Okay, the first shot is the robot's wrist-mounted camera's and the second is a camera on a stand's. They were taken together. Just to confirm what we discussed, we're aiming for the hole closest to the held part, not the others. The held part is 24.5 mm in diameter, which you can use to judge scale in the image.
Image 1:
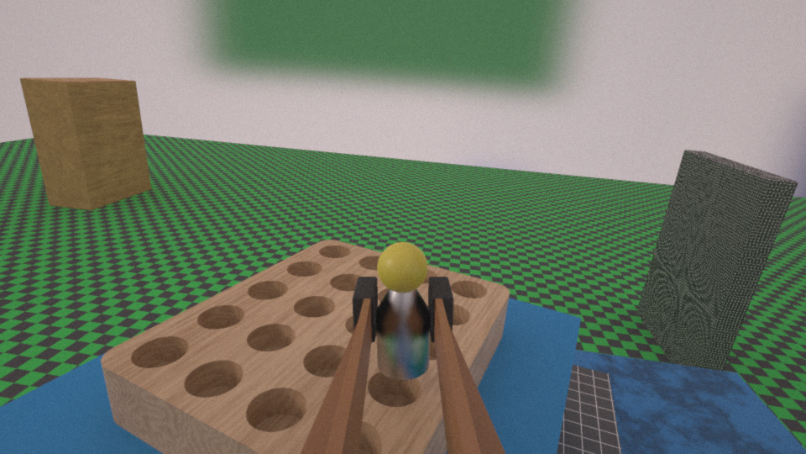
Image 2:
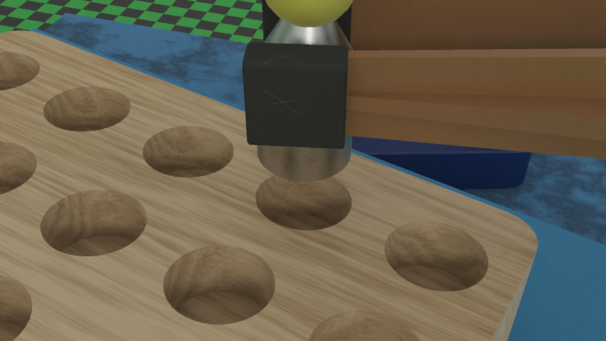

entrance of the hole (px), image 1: (394, 386)
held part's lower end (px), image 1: (403, 364)
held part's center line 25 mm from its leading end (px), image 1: (402, 317)
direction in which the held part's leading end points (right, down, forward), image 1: [0.01, 0.95, 0.31]
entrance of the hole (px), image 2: (303, 198)
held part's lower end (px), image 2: (304, 152)
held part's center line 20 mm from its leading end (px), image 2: (305, 88)
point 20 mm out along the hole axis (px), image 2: (309, 136)
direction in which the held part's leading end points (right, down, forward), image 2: [-0.03, 0.76, 0.64]
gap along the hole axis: 12.8 mm
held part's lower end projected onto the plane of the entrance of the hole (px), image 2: (300, 190)
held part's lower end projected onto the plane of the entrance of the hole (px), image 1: (401, 385)
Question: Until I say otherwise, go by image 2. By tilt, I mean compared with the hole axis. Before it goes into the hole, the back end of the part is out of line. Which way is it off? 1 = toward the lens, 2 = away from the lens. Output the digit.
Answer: 1
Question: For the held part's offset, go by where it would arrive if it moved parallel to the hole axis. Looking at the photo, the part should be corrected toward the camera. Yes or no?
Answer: Yes
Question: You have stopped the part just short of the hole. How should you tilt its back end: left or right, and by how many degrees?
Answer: Right, 2°
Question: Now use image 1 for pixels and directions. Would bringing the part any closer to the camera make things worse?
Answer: No
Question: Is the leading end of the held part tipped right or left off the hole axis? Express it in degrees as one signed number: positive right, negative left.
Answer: 4
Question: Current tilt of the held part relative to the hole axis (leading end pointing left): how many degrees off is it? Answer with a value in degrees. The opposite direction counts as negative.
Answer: -4
